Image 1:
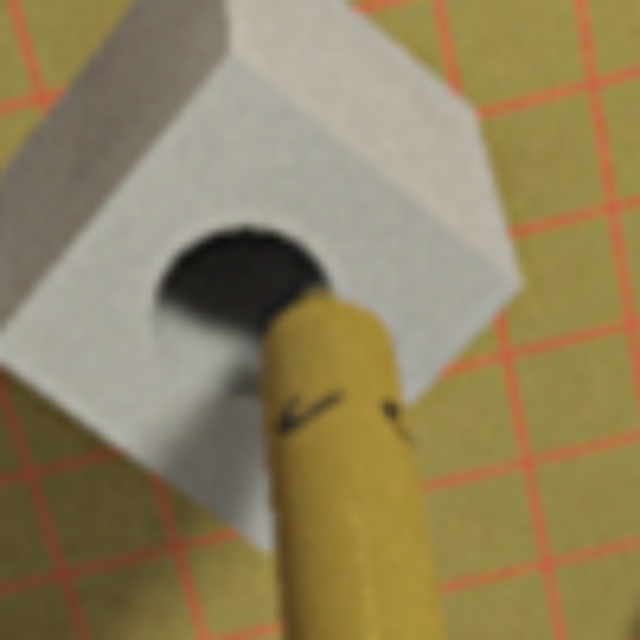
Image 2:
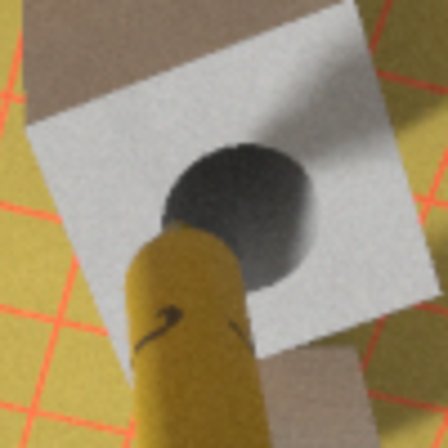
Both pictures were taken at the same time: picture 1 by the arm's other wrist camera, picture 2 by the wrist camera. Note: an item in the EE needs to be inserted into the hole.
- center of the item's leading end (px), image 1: (316, 287)
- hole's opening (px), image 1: (243, 313)
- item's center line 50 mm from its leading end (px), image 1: (351, 547)
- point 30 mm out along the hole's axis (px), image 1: (255, 459)
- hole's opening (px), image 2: (240, 220)
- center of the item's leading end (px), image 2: (174, 221)
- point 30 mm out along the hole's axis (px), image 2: (263, 341)
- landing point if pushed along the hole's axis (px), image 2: (174, 216)
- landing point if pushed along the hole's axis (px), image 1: (315, 281)
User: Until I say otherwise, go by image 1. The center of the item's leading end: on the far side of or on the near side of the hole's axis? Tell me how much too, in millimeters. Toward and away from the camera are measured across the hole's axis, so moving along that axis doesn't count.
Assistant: near side, 2.4 mm
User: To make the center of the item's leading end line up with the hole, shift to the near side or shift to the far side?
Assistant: far side
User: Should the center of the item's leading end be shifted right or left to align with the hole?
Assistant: left
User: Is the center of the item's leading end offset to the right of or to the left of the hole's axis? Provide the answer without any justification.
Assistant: right
